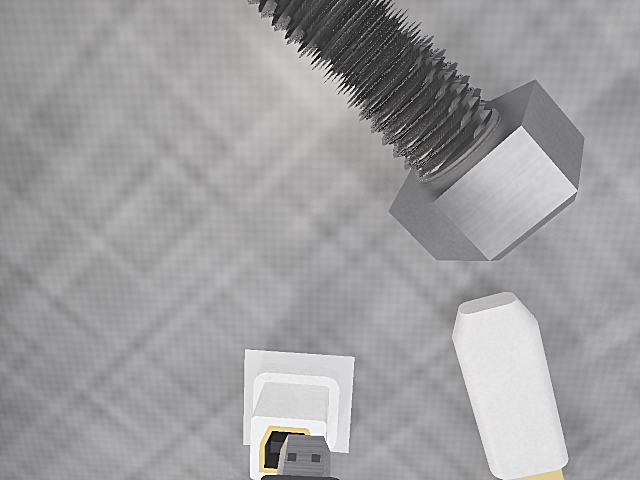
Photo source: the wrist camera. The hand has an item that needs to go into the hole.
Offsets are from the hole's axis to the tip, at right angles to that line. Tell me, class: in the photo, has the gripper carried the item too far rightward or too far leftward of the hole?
It has carried it too far rightward.

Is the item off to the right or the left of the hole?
It's off to the right.

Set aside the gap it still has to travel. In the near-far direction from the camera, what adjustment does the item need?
Move it farther from the camera.

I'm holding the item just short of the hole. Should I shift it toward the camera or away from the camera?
I should shift it away from the camera.
